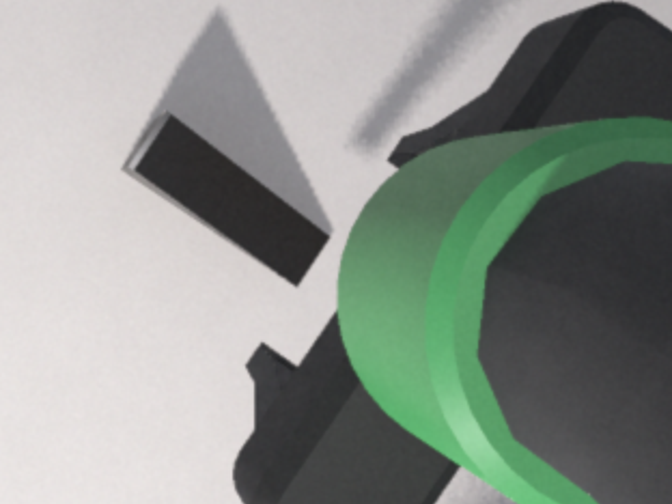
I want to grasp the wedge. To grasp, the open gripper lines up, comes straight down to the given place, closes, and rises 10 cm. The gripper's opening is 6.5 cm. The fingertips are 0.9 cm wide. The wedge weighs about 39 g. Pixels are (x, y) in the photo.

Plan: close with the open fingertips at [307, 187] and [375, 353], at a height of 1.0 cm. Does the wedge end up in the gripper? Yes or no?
No
